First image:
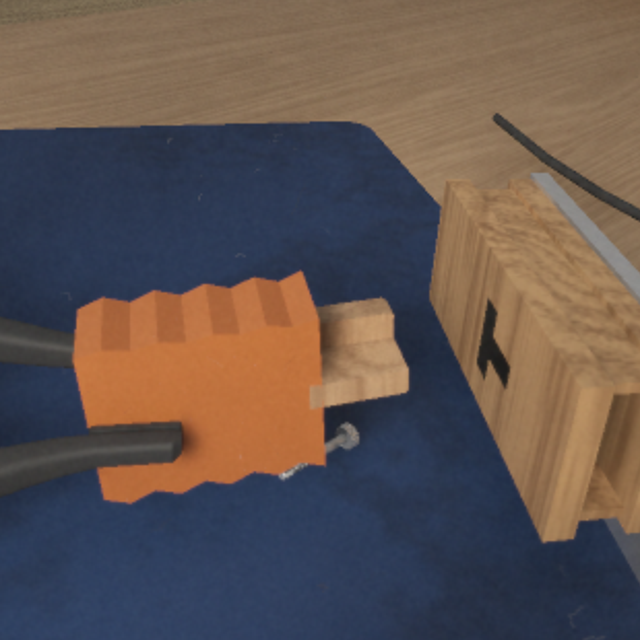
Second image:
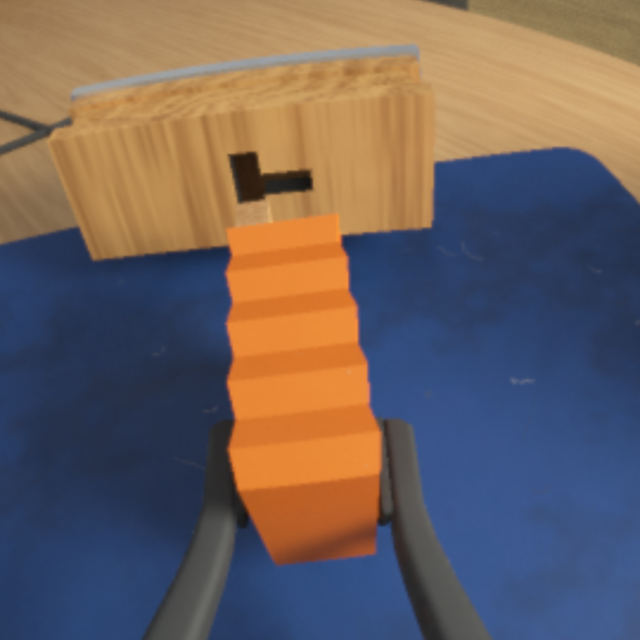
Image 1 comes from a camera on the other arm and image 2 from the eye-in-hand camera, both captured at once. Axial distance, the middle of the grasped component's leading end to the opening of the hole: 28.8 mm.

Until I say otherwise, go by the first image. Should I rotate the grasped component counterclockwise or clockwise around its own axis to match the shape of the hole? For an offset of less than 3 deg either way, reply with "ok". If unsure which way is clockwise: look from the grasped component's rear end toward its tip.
ok
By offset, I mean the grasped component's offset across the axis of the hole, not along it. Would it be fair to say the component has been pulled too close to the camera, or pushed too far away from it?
pulled
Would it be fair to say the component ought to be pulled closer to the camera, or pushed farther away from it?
pushed
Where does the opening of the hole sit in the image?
(494, 354)
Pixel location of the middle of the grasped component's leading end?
(396, 355)
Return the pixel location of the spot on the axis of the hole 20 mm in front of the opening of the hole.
(423, 357)
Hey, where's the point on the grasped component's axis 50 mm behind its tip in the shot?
(199, 387)
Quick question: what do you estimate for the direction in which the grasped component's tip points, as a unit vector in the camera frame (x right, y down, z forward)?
[0.96, -0.13, 0.24]
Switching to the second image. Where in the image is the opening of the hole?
(273, 183)
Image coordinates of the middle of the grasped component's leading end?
(287, 230)
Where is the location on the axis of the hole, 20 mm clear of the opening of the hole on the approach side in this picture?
(271, 224)
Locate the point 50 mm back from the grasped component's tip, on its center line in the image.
(305, 405)
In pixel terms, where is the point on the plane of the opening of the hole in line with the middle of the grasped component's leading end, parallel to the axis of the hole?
(287, 169)
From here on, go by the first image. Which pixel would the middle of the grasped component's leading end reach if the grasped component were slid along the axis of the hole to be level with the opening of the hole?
(502, 350)
